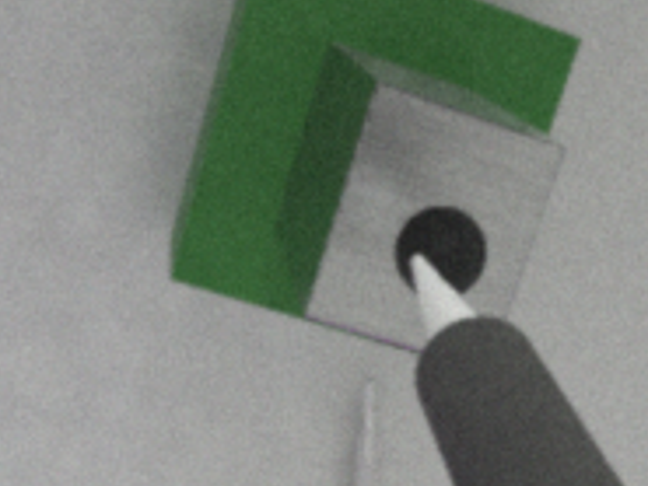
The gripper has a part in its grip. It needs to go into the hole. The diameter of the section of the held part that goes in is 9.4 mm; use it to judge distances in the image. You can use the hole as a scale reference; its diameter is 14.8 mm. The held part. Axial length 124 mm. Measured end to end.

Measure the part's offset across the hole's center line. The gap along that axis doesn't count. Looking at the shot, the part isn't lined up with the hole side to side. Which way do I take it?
Right
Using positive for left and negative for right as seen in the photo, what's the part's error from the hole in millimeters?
+5.6 mm
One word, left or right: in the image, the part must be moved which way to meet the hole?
right
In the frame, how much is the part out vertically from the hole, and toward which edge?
1.7 mm, toward the top edge
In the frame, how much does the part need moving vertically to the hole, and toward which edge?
1.7 mm, toward the bottom edge
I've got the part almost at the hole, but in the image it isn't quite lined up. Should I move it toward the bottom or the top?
bottom
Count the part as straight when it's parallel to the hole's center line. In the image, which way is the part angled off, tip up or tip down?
Tip up
